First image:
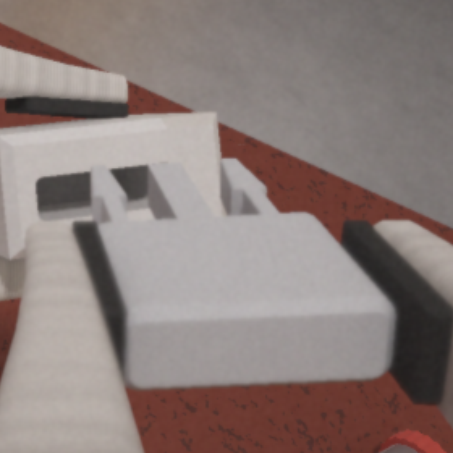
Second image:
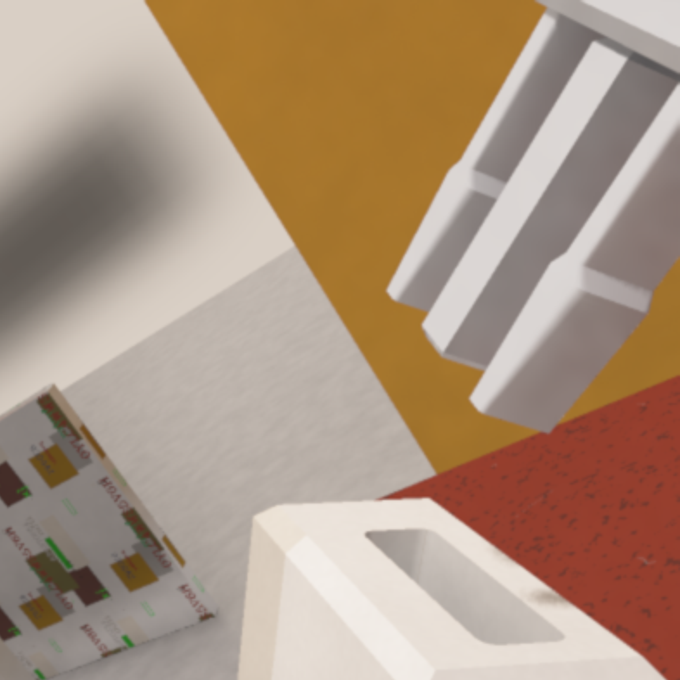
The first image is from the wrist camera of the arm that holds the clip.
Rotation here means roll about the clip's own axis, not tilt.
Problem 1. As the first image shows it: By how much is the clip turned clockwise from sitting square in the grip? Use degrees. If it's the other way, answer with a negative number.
-3
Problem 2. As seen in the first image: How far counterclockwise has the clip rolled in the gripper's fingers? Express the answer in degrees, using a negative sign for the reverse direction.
3
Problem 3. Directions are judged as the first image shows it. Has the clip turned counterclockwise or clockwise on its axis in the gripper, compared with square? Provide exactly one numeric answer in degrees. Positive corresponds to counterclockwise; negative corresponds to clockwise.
3
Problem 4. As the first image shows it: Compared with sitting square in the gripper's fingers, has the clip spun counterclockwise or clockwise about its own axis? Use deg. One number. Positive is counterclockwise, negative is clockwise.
3
